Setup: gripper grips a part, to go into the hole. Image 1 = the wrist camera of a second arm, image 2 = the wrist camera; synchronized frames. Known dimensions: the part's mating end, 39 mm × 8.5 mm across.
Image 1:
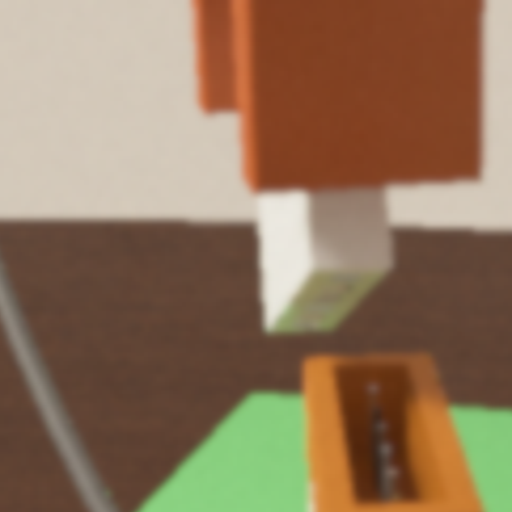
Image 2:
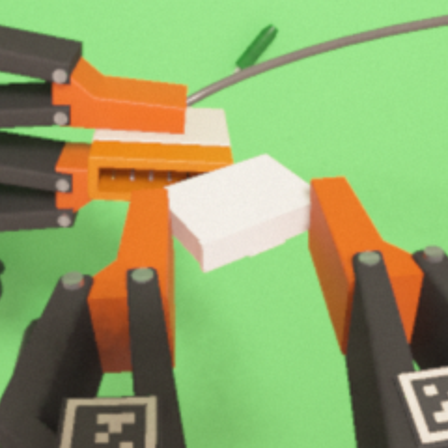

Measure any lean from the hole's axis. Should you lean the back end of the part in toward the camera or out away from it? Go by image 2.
toward
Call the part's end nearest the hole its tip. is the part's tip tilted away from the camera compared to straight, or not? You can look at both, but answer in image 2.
no
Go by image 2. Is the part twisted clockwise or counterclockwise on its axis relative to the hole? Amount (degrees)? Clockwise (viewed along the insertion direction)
7.2 degrees counterclockwise
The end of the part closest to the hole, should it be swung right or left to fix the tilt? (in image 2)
It should be swung right.
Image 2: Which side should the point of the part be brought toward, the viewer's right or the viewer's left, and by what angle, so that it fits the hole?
The viewer's right, 27.5°
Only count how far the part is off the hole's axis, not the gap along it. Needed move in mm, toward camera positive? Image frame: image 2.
-4.0 mm
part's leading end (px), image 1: (323, 304)
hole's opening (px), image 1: (383, 425)
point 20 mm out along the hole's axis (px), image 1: (380, 247)
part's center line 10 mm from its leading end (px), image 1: (317, 220)
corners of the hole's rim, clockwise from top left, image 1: (331, 365), (406, 361), (449, 501), (354, 506)
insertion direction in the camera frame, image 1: [0.04, 0.89, 0.46]
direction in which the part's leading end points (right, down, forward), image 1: [0.06, 1.00, 0.00]
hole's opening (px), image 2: (160, 182)
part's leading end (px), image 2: (211, 183)
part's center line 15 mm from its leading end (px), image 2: (238, 207)
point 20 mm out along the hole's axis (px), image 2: (158, 216)
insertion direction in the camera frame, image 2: [-0.02, -0.48, 0.88]
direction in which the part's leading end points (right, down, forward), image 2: [-0.48, -0.43, 0.76]
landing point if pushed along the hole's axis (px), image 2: (210, 169)
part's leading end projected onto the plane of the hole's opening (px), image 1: (325, 377)
